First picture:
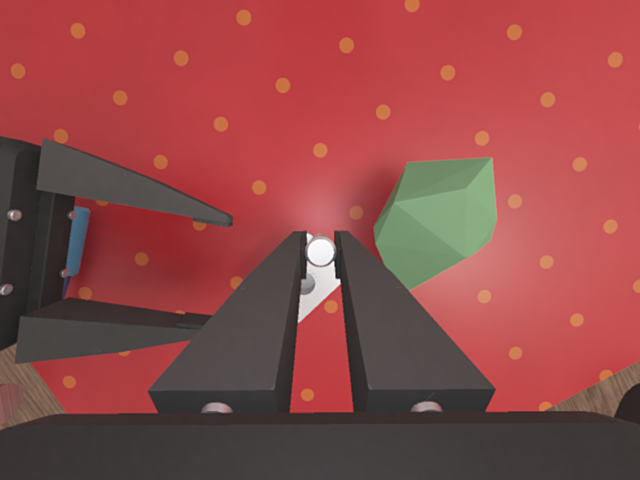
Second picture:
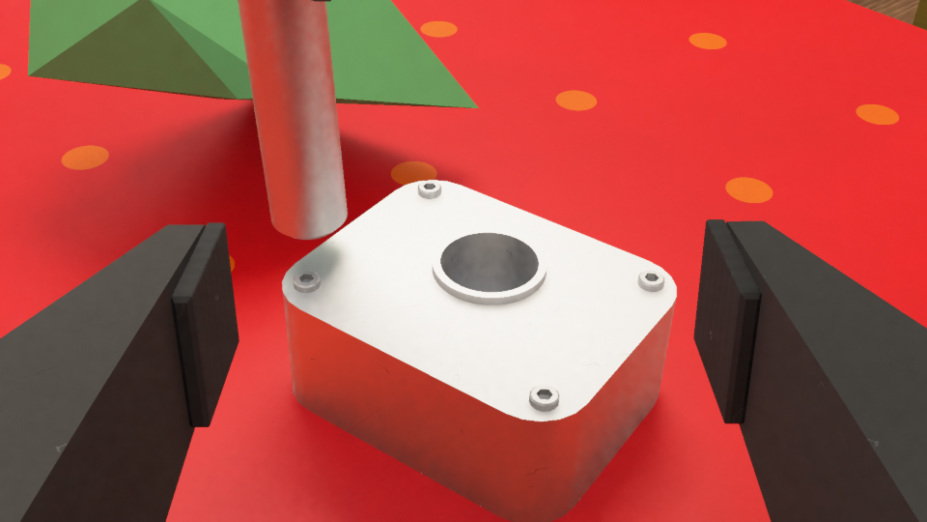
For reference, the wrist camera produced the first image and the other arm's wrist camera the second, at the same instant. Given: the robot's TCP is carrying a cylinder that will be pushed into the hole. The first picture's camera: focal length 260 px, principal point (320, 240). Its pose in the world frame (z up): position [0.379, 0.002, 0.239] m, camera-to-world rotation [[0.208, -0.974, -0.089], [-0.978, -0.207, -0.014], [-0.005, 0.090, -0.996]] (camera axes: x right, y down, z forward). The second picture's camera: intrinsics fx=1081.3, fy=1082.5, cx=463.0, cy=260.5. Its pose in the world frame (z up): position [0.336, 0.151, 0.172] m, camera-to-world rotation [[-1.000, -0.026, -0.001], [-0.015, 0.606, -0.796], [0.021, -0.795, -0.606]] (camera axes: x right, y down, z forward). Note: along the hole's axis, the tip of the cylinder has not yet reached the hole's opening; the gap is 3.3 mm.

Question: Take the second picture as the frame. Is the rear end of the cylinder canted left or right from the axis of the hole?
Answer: Left

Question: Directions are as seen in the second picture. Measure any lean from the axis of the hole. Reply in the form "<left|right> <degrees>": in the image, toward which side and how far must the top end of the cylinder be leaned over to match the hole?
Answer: right 2

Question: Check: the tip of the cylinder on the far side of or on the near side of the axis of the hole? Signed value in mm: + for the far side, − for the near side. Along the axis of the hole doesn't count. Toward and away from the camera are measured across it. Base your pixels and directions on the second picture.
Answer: 7.9

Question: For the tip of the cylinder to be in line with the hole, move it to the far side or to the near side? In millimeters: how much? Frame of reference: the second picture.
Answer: 7.9 mm to the near side
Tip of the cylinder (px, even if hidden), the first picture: (320, 242)
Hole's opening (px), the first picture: (303, 283)
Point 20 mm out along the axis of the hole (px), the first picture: (301, 291)
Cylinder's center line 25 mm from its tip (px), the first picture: (320, 244)
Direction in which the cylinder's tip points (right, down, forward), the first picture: [0.00, -0.05, 1.00]
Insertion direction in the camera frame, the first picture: [0.01, -0.09, 1.00]
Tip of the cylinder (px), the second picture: (310, 221)
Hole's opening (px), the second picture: (489, 261)
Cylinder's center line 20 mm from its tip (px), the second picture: (297, 120)
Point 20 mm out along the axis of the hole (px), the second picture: (494, 161)
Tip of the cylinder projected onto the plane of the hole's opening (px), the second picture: (311, 237)
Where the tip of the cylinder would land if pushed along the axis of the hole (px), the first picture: (320, 241)

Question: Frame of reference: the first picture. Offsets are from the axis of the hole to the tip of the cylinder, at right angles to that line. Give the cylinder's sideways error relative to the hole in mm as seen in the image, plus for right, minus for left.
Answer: +12.0 mm

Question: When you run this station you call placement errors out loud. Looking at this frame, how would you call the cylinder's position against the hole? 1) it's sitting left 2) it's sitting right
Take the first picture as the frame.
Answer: 2

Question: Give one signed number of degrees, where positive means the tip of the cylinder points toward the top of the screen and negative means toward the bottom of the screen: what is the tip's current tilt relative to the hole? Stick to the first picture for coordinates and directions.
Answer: -2
